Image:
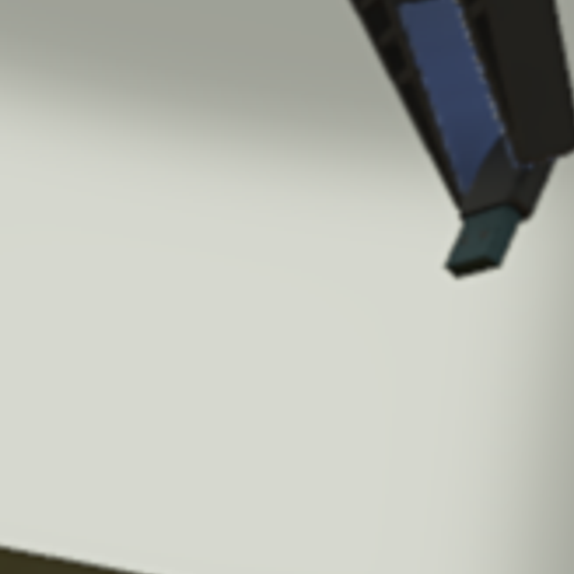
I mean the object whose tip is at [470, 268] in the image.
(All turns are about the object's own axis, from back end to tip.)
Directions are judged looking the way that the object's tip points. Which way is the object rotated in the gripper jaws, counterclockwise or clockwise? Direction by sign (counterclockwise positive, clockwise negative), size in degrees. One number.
14
